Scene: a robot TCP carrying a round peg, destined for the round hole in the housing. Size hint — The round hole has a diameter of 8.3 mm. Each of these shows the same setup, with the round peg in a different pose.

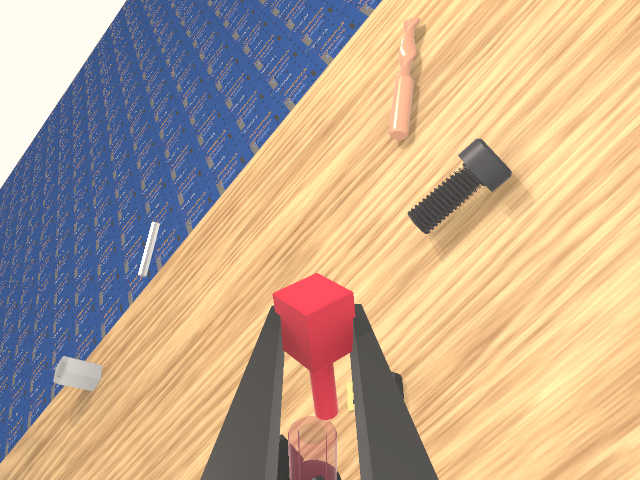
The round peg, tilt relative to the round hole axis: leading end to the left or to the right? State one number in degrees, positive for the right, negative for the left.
+5.1
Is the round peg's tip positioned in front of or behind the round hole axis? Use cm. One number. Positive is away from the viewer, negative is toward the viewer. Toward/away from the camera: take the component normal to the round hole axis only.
0.00
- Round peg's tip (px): (326, 413)
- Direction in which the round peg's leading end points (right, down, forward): [0.10, 0.90, 0.42]

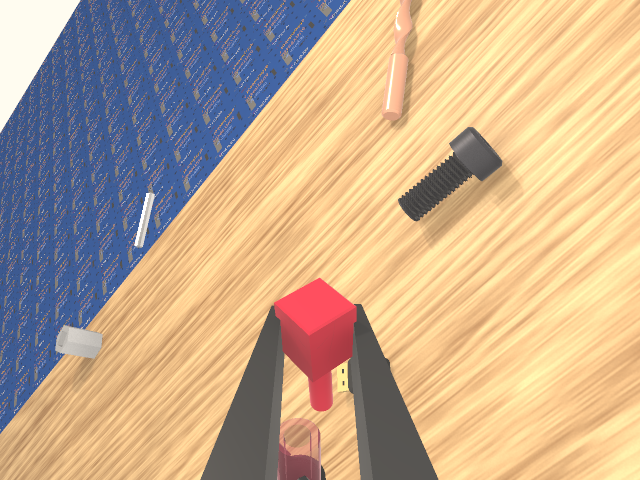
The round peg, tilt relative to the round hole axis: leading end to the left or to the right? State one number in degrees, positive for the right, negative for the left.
+2.5
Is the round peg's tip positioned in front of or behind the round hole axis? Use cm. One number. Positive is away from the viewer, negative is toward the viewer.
+0.02
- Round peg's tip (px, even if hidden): (321, 403)
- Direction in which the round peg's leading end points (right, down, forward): [0.05, 0.80, 0.59]

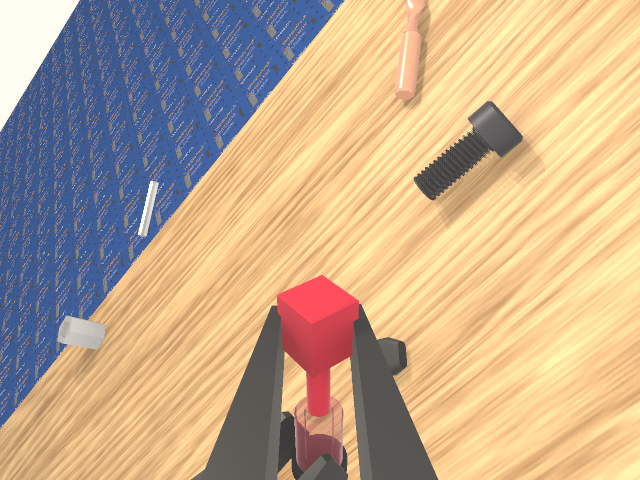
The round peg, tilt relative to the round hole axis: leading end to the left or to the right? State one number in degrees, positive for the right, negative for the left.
0.0
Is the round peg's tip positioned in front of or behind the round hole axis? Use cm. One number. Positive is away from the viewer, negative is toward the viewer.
0.00
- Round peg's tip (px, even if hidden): (318, 409)
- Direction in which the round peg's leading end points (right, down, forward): [0.01, 0.87, 0.50]

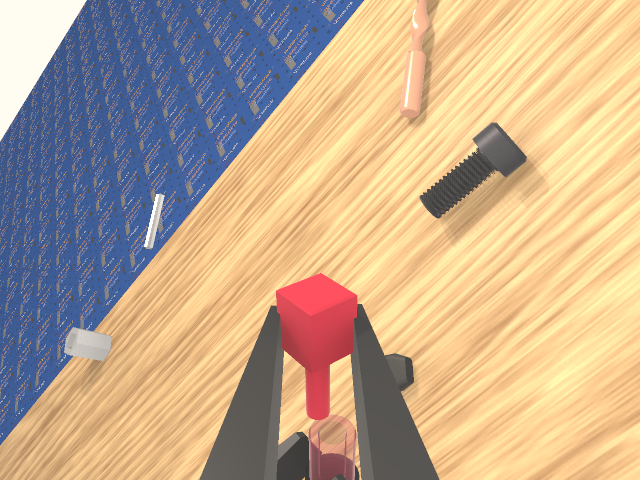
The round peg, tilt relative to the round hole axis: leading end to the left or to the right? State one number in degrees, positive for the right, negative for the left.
+0.2
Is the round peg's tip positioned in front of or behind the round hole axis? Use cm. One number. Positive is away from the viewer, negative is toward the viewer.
-0.20
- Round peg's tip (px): (318, 413)
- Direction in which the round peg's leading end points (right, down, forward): [0.01, 0.90, 0.43]

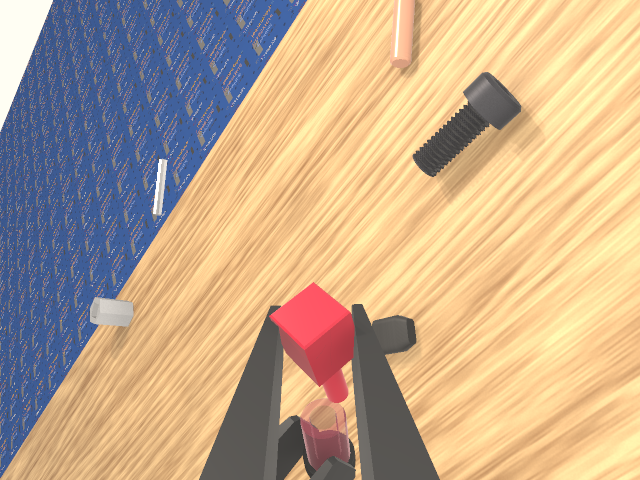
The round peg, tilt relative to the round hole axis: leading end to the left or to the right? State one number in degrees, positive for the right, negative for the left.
+6.8
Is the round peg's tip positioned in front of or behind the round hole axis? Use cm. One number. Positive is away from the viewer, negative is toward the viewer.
+0.09
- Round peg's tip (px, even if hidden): (338, 393)
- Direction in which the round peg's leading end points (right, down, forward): [0.20, 0.70, 0.68]

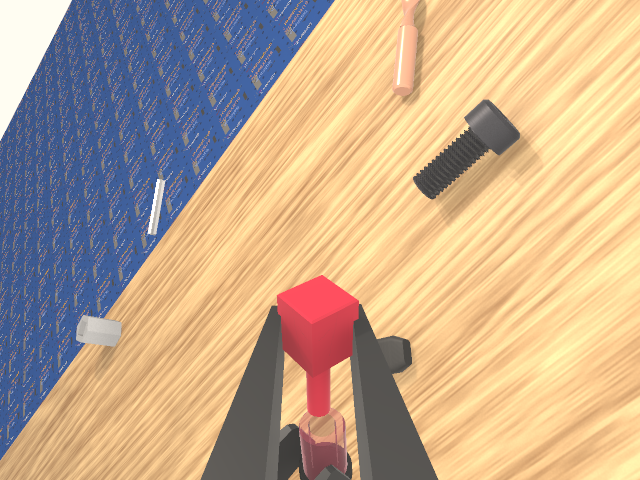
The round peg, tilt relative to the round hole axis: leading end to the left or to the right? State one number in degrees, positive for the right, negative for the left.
-2.8
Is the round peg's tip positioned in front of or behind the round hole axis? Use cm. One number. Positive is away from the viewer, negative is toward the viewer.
-0.25
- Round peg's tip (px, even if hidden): (318, 409)
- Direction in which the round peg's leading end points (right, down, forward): [0.01, 0.87, 0.50]

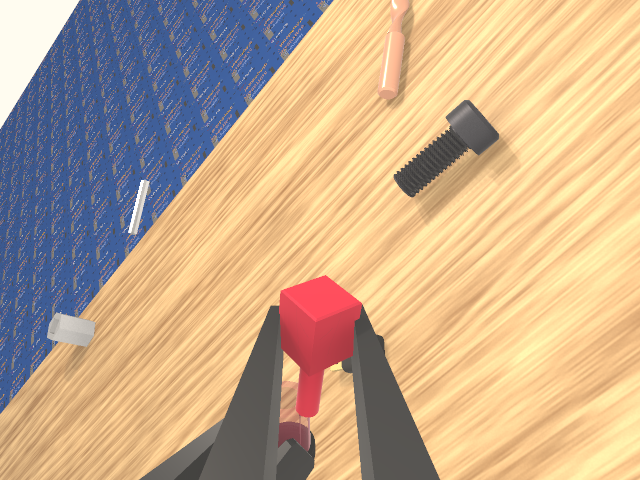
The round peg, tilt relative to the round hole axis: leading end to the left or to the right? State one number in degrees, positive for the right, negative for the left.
-5.9
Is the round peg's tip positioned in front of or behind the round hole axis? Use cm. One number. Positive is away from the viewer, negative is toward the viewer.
-0.54
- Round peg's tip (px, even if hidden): (307, 410)
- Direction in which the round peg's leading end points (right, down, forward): [-0.10, 0.87, 0.48]

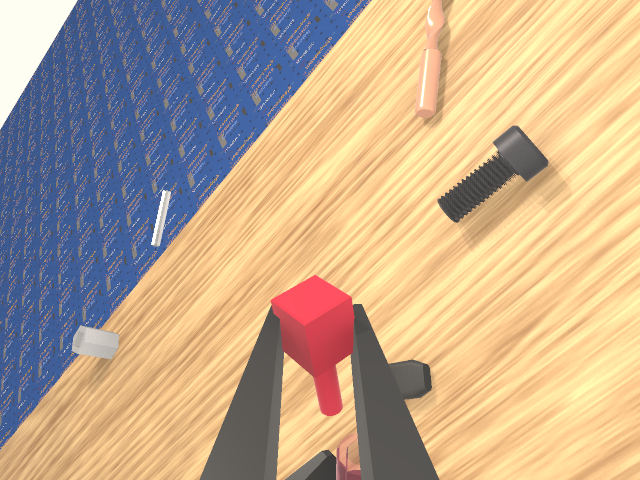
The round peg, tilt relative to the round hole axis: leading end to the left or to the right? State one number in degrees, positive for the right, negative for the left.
+7.9
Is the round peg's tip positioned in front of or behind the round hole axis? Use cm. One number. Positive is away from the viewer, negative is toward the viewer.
+0.46
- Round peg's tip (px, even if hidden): (331, 408)
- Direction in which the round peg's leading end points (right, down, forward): [0.14, 0.86, 0.50]
